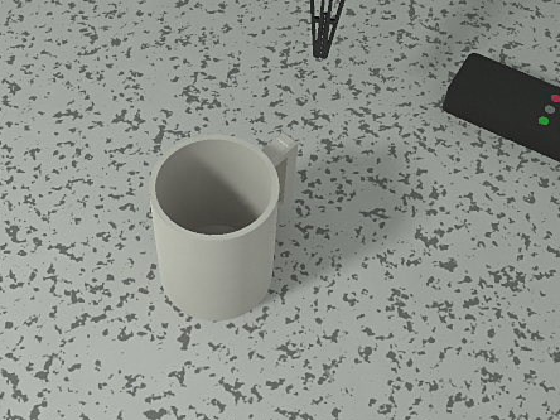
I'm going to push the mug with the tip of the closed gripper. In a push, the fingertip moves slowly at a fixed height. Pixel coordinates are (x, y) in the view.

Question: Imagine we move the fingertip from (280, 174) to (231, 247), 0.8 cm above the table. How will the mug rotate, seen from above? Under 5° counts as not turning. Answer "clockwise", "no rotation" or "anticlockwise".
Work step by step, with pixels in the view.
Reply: In the view, it goes mostly down.
The center of mass is at (223, 230). Projected to the push's height, it's at (223, 258).
The push's line passes through the center of mass.
Pushing down, through the center of mass, slides it with almost no turn.
Answer: no rotation
